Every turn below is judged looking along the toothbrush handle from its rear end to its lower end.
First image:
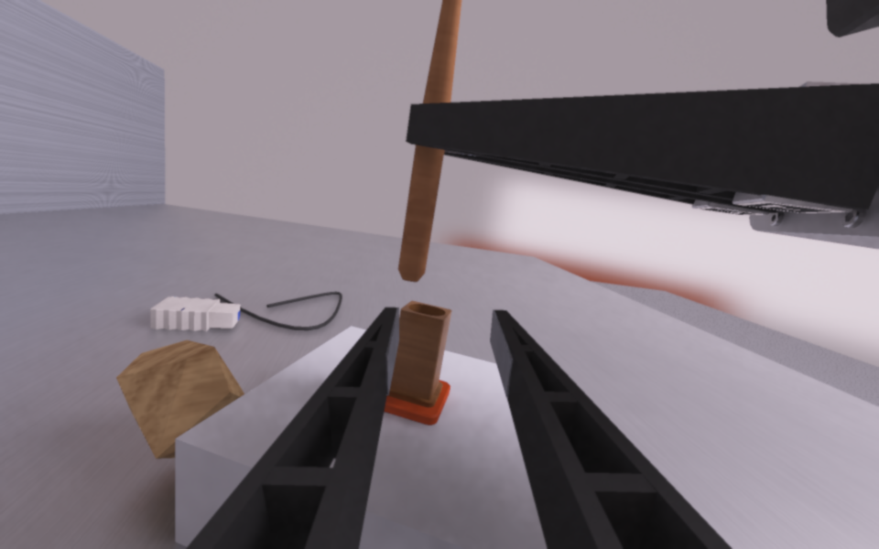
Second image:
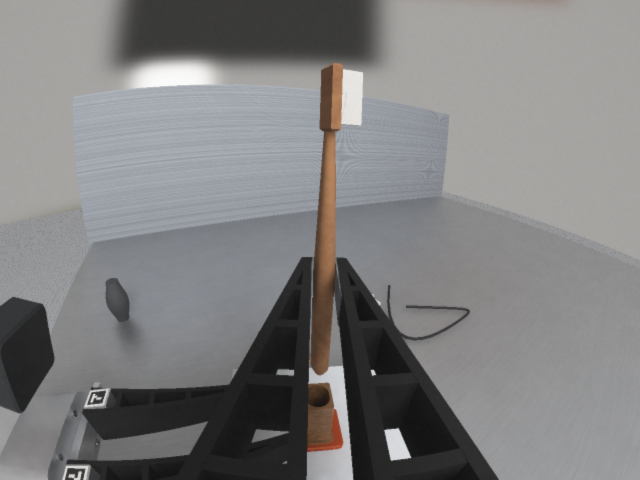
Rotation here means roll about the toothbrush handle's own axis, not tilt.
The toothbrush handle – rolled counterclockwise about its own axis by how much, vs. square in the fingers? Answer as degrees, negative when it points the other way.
+21

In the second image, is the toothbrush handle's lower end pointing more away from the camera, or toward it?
away
